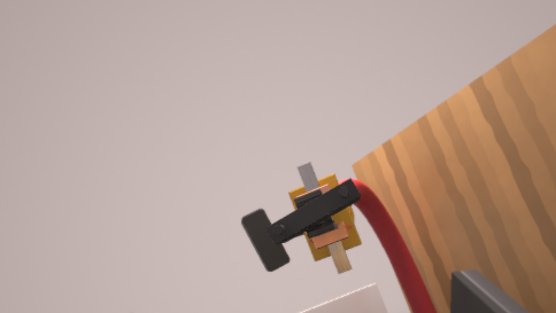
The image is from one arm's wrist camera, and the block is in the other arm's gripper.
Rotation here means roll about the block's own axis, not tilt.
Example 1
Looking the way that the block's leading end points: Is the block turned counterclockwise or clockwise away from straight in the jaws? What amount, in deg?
clockwise, 9 deg

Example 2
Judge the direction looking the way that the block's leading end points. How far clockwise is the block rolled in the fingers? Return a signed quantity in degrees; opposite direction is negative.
9
